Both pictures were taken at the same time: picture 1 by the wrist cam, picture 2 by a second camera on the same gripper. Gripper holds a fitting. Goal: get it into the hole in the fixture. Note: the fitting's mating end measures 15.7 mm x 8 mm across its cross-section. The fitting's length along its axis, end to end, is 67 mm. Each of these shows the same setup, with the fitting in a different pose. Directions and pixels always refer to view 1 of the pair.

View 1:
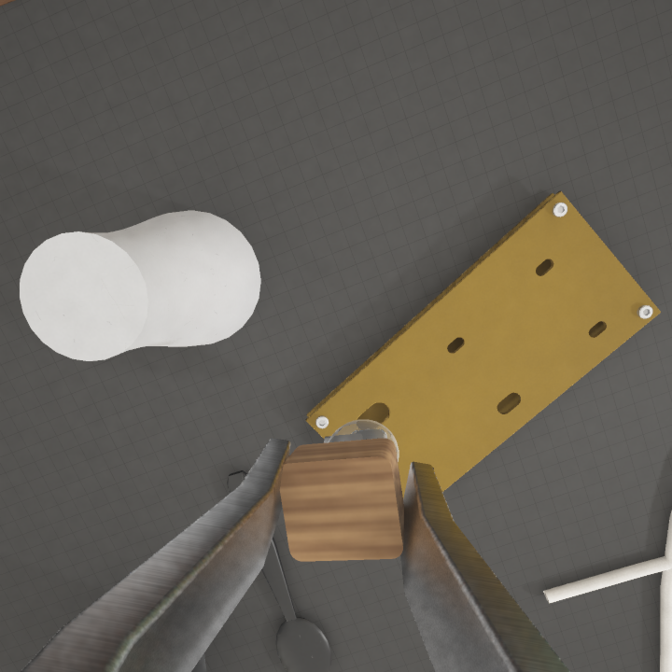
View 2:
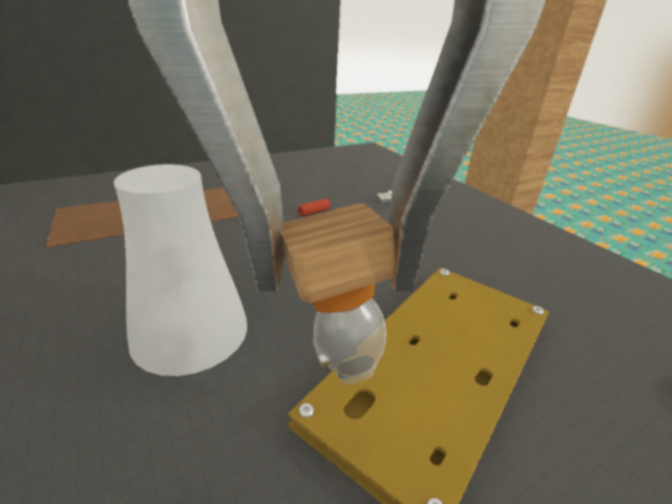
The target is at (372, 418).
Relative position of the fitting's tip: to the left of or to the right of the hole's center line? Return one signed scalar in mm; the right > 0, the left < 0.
-3
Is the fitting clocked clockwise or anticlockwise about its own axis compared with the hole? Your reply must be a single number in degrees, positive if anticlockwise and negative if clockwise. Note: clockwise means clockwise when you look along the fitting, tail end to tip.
-34
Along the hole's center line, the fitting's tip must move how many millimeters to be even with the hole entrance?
18 mm

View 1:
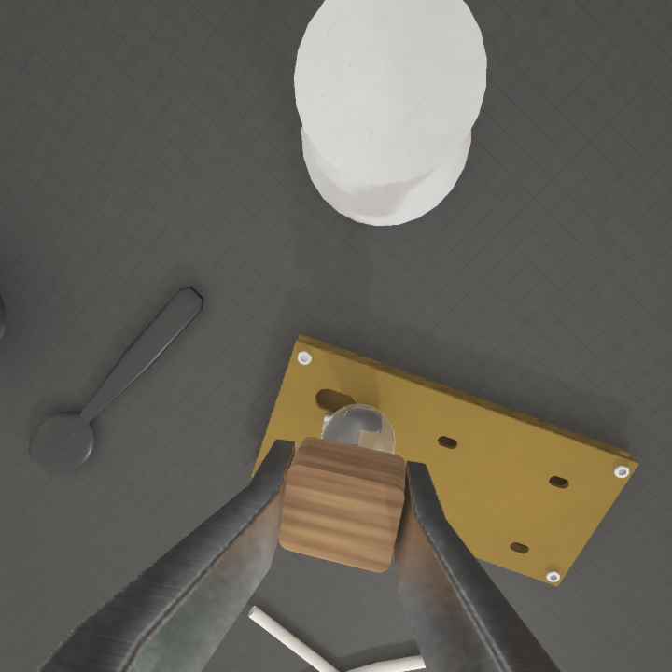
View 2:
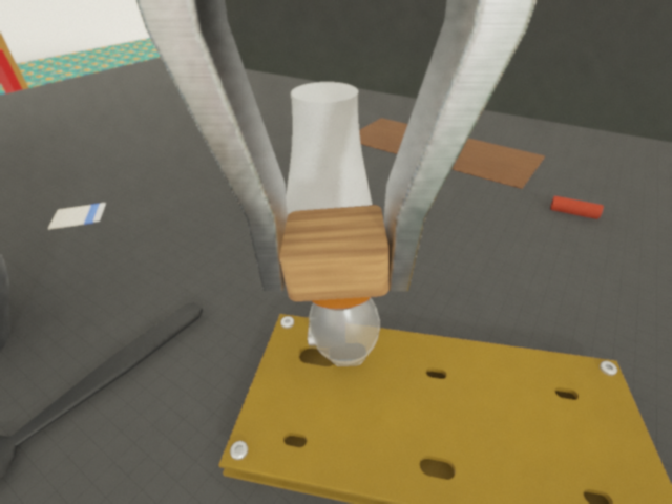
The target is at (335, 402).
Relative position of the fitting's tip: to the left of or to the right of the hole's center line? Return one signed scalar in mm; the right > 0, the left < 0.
+13
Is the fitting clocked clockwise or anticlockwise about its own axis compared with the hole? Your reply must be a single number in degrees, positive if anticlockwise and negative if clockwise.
+11
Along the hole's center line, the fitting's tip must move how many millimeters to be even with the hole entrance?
1 mm

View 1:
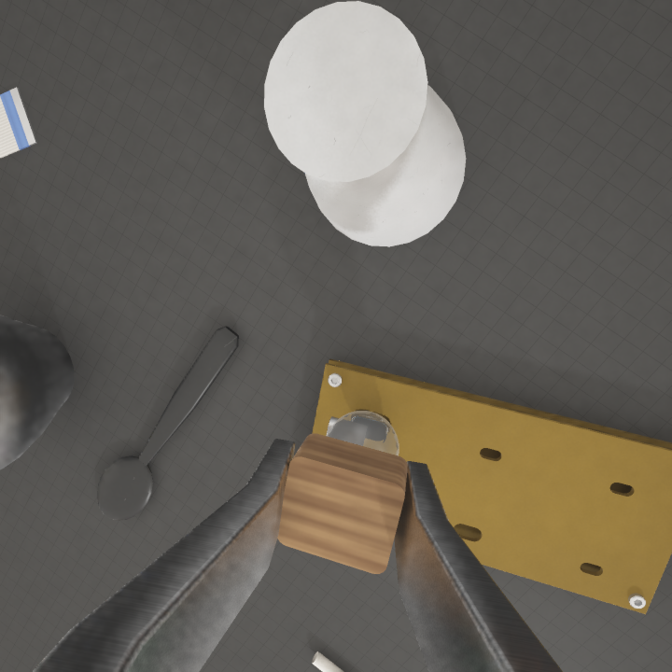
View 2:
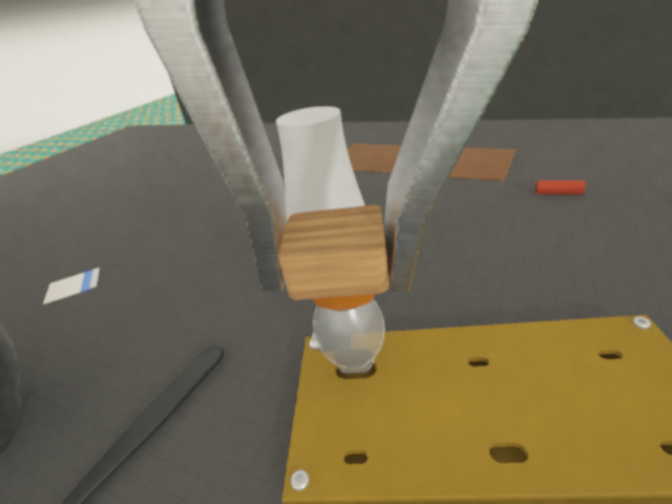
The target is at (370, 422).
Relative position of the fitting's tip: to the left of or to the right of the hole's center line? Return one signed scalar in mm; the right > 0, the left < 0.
0
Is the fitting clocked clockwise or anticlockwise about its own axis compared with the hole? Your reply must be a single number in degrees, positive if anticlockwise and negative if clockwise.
0
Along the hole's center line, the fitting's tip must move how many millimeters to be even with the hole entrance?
1 mm
